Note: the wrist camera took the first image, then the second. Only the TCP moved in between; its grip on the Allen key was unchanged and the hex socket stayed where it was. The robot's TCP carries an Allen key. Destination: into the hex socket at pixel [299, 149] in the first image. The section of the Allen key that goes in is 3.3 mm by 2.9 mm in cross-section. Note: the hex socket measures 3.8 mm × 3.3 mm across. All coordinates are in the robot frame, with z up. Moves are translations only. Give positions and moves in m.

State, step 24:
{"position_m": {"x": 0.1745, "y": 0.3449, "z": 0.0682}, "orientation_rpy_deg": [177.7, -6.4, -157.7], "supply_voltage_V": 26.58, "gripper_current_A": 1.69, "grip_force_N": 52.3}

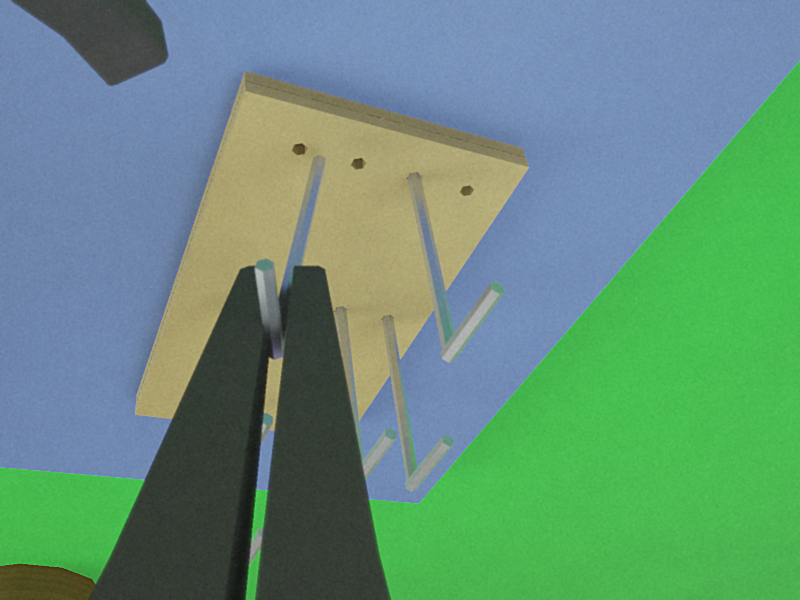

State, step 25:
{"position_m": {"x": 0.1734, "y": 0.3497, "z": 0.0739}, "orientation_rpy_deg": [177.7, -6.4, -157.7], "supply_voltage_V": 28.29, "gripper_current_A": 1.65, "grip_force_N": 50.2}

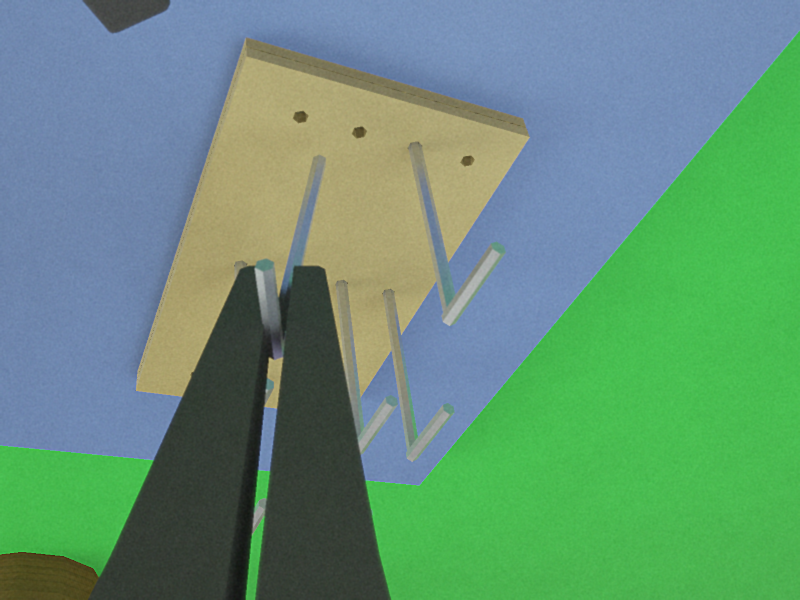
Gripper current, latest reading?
1.65 A
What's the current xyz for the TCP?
{"x": 0.1734, "y": 0.3497, "z": 0.0739}
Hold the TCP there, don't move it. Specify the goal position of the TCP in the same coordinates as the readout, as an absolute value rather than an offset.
{"x": 0.1734, "y": 0.3497, "z": 0.0739}
